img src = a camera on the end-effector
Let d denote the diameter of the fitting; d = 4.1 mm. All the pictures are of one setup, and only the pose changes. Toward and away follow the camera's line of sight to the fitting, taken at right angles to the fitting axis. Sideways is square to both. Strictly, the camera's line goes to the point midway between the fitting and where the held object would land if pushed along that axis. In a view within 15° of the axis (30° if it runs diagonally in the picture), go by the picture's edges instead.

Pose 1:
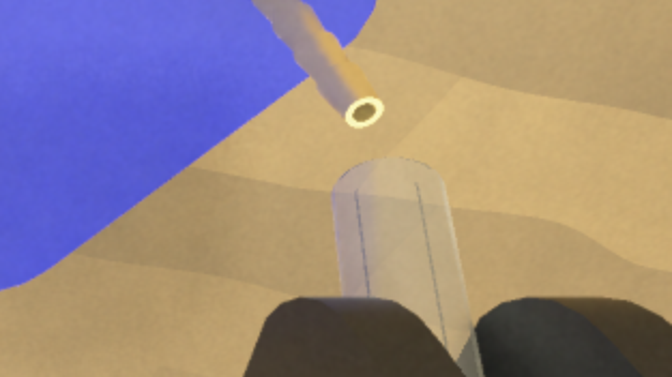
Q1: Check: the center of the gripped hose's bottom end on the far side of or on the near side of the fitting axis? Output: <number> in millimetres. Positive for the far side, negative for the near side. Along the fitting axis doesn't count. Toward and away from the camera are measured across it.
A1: -4.3

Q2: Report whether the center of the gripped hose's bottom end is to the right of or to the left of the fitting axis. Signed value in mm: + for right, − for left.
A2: -2.3

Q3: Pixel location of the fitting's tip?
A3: [364, 112]

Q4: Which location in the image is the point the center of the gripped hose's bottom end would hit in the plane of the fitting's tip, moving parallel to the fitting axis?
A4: [318, 98]

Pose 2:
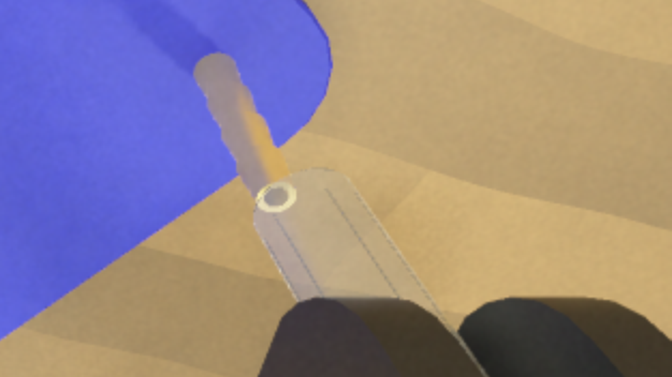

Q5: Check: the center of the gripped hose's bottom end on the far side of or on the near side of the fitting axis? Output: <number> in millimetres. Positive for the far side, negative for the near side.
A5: -2.3

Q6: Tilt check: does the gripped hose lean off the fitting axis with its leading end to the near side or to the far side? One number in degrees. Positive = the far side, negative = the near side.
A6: -6

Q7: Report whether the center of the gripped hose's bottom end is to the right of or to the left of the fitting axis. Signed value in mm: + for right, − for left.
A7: 1.5

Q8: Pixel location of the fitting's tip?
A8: [276, 197]

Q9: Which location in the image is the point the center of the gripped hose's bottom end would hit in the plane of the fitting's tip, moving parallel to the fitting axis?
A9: [284, 170]

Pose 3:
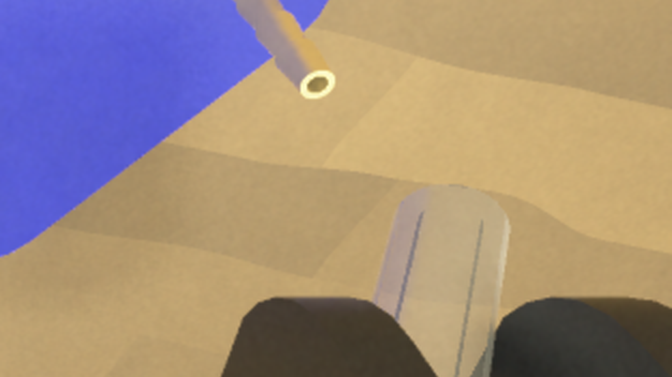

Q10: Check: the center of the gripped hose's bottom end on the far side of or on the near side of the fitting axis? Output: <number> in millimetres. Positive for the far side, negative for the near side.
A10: -1.5

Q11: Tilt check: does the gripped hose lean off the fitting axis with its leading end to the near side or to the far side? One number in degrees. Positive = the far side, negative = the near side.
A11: 23

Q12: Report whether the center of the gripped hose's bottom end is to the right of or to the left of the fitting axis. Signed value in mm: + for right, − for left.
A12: 1.7

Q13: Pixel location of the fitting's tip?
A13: [317, 84]

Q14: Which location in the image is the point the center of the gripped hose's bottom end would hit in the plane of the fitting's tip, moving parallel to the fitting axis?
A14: [326, 65]

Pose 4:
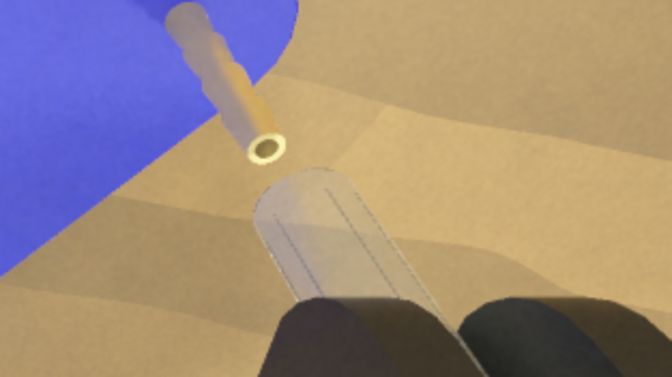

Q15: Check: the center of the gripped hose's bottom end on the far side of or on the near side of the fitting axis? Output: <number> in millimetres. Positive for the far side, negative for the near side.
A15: 0.0

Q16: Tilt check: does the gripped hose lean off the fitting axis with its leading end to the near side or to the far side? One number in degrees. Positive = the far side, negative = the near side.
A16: 0

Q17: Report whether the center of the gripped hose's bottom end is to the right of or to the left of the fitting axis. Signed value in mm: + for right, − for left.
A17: 0.0

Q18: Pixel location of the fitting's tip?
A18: [266, 148]

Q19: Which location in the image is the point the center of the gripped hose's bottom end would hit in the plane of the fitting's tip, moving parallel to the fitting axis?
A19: [266, 148]

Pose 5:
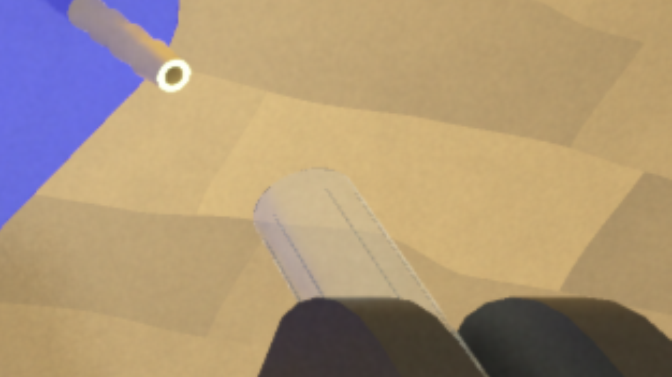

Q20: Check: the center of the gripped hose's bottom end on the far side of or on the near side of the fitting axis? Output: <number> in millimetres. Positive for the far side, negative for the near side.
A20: 1.7

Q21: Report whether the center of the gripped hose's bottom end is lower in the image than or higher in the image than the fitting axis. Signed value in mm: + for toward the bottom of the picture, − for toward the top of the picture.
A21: 2.2

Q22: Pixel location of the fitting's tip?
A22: [173, 75]

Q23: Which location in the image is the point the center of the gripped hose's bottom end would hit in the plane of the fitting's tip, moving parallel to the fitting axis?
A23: [170, 102]

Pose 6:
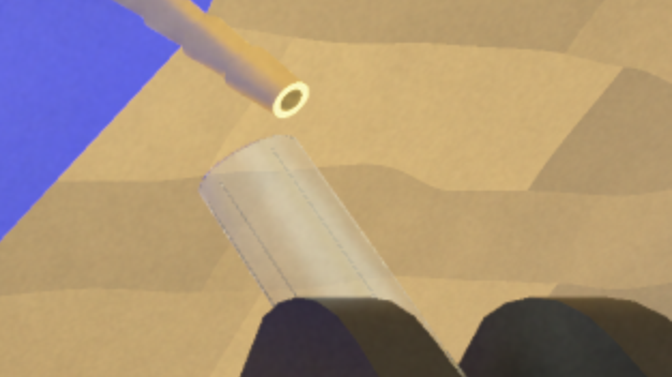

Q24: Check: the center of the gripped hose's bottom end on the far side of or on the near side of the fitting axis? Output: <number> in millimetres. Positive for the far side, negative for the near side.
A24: -3.5

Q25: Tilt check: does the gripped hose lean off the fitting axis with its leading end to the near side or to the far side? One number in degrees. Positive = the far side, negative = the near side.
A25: -14

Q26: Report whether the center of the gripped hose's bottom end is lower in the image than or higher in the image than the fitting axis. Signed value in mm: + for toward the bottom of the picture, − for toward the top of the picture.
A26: 5.9

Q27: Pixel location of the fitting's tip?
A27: [291, 100]

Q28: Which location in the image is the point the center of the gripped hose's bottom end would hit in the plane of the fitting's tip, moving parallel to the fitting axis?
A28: [216, 141]

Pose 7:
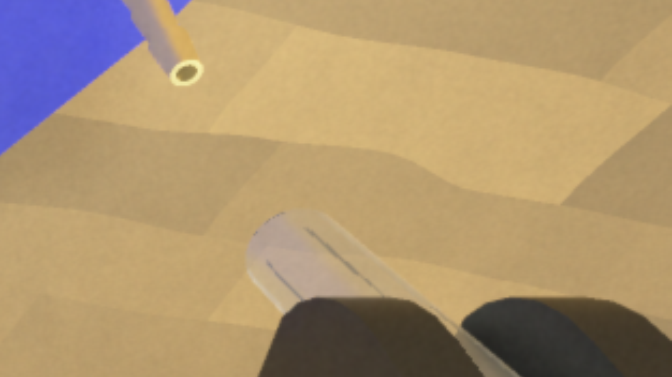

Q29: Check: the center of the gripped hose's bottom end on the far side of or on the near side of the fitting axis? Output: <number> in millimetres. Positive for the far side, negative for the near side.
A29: -0.1

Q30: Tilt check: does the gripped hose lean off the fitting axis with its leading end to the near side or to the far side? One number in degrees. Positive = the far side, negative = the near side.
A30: 18

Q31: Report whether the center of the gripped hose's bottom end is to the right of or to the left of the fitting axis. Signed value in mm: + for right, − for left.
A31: 0.1

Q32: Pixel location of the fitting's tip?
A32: [186, 73]

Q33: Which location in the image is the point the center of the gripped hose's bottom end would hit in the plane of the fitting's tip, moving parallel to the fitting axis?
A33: [187, 71]

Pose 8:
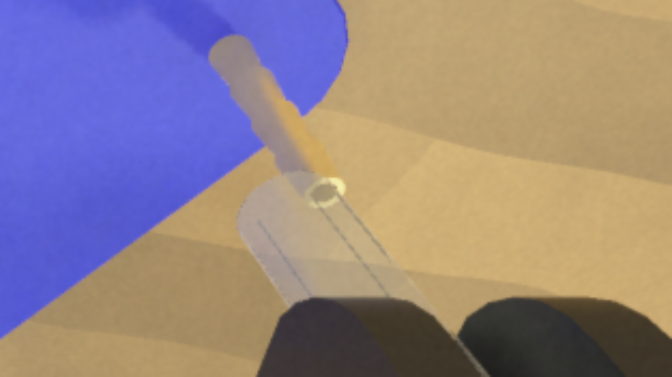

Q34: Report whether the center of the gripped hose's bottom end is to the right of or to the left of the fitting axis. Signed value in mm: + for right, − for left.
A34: -3.2

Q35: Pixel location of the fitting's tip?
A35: [324, 192]

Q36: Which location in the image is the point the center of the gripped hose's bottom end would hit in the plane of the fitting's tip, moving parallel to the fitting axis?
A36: [276, 195]
